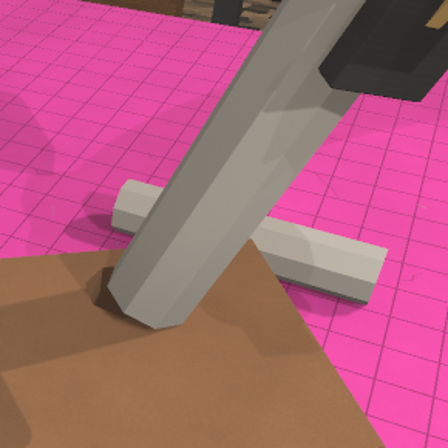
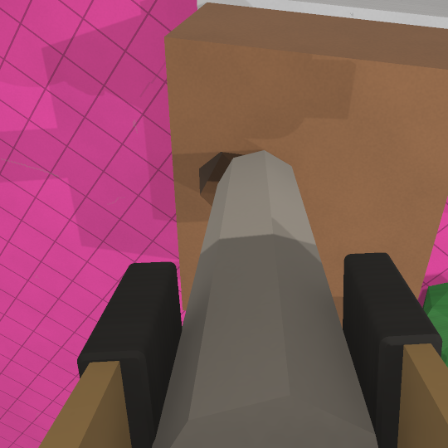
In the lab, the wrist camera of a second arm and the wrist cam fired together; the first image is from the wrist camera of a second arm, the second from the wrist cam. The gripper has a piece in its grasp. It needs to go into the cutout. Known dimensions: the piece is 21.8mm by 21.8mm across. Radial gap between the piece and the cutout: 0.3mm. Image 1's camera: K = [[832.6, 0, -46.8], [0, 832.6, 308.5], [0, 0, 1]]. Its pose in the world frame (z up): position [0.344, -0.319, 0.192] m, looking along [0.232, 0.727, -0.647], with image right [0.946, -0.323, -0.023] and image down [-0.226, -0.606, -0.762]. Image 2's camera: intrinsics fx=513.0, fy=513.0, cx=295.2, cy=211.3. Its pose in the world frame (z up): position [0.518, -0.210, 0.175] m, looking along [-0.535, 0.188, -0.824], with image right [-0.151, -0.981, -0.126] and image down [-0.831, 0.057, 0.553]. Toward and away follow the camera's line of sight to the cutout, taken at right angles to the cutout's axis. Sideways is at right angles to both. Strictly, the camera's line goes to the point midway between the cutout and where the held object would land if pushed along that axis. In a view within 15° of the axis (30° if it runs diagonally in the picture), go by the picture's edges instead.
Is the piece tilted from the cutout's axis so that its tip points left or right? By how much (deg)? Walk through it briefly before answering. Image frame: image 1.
Tip at (148,294)
50 mm back along its center line: (248,150)
If it were straight, that would be at (176,124)
The difference has a component of 75.3 px right
At about 4.6 px/mm, that's 75.3 / 4.6 = 16.4 mm
Its back end leans asin(16.4 / 50) = 19° that way, so its tip points left
Answer: Left, 19°
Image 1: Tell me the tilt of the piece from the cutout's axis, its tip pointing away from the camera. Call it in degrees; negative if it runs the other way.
4
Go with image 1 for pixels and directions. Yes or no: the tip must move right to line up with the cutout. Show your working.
Tip at (148,294), cutout at (128,290)
Gap along the axis ≈ 4.4 mm
Pushed straight in, it lands at (146,307)
Its miss has a component of 19.6 px right
Scale that way ≈ 3.75 px/mm
Offset = 19.6 / 3.75 = 5.2 mm
Answer: No
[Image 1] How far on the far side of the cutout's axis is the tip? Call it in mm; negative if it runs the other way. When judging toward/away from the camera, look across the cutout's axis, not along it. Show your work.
Image 1: tip at (148,294), cutout at (128,290)
Image 2: tip at (258,190), cutout at (236,186)
Let g be the gap along the axis, d the offset away from image 1's camera, and s the offset to the right in image 1
s ≈ 5.2 mm
In image 1 it looks -0.4 mm out along the axis: 0.78 g + 0.62 d - 0.01 s = -0.4
In image 2 it looks 6.3 mm across the axis (right is positive): -1.0 d + 0.03 s = 6.3
Solving: g = 4.4 mm, d = -6.1 mm
Answer: -6.1
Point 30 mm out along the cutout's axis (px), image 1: (142,198)
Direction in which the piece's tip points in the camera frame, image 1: [-0.28, 0.63, 0.73]
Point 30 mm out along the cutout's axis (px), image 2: (209,248)
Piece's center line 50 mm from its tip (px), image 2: (261,259)
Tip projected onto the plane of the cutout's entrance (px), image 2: (261,182)
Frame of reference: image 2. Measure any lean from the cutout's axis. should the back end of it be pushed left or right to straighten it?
left
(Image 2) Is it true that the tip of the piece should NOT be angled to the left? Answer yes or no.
yes
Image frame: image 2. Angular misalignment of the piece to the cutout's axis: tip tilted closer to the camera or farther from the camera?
Farther
